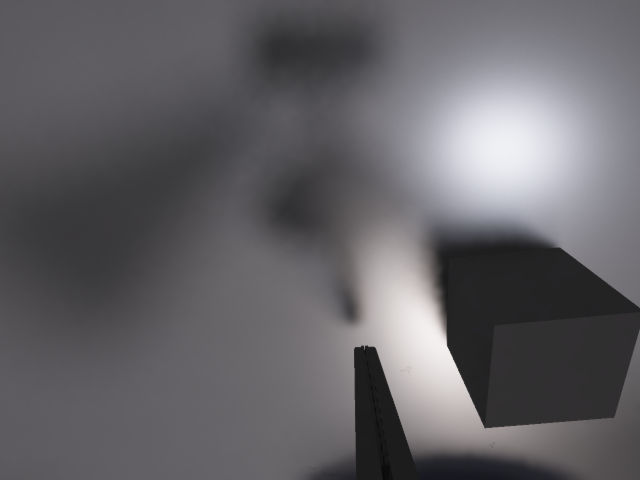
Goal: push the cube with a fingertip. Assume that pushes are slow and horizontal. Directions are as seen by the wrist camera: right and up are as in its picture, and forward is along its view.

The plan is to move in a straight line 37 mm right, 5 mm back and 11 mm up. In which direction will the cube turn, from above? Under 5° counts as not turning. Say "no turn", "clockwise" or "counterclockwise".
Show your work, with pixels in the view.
The push goes from (364, 354) to (501, 317).
In the view, it goes mostly right.
The center of mass is at (524, 331). Projected to the push's height, it's at (513, 316).
The push's line passes through the center of mass.
Pushing right, through the center of mass, slides it with almost no turn.
Answer: no turn

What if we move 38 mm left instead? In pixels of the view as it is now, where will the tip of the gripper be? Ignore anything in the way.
(231, 353)

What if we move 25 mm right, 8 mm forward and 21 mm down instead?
(442, 414)
